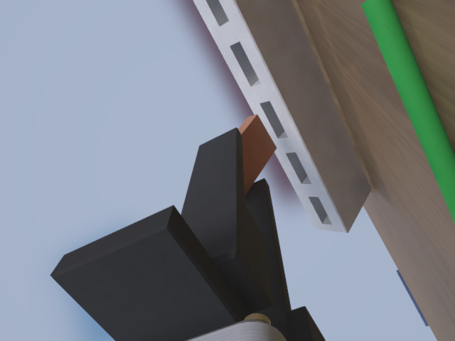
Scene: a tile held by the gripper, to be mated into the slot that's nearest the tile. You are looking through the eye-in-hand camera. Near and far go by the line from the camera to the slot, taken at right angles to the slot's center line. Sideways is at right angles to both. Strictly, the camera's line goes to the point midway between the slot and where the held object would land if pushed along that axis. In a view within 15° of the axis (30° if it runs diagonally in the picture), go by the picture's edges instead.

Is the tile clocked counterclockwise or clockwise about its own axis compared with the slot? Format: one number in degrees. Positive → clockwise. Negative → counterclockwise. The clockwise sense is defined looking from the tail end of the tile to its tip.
1
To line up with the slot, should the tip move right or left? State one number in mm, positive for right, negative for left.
0.0
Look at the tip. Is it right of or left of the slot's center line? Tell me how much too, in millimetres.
0.0 mm
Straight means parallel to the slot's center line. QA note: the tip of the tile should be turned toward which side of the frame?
Right
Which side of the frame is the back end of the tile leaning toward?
Right
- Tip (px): [263, 132]
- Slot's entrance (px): [273, 120]
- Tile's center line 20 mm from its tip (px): [245, 155]
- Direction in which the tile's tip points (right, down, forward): [0.50, -0.66, 0.56]
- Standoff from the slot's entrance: 11.9 mm
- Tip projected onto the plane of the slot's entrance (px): [274, 120]
